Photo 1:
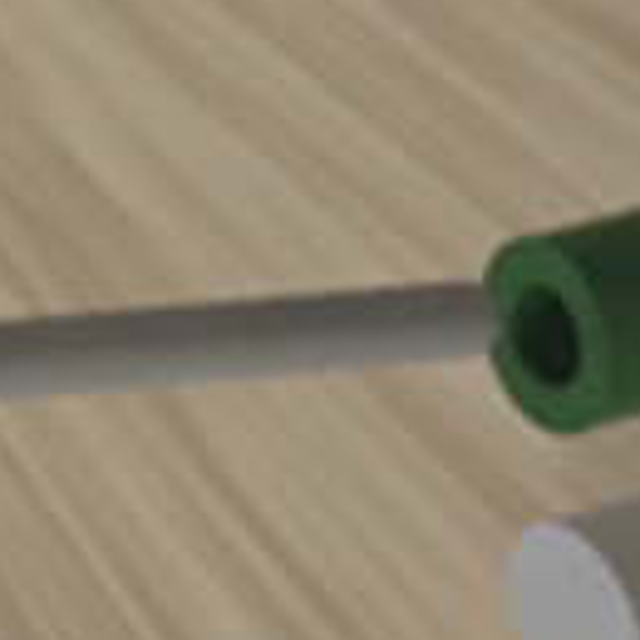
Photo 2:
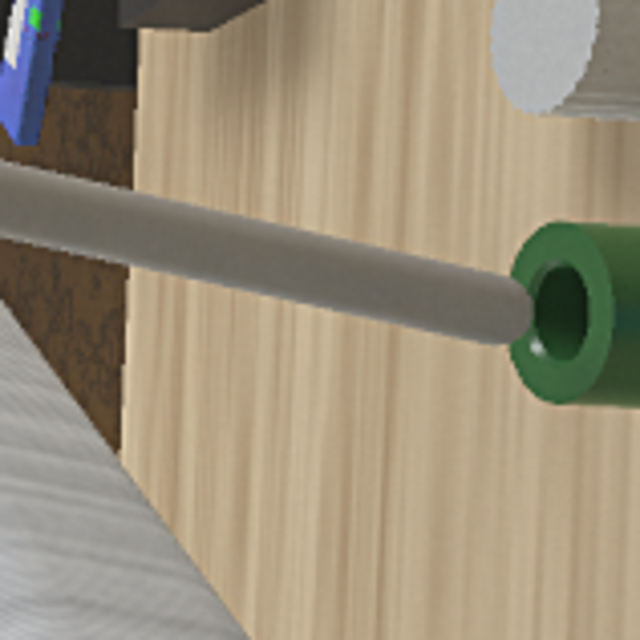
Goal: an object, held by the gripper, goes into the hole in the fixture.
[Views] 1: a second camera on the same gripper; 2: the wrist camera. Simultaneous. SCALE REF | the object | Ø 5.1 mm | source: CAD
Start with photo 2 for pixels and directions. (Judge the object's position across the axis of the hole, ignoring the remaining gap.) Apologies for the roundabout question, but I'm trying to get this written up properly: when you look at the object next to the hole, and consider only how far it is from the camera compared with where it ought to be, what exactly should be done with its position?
Move it farther from the camera
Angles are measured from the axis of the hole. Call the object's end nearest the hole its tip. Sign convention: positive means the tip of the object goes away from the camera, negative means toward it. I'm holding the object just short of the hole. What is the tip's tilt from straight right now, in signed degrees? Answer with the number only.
5
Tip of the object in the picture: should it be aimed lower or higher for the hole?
higher
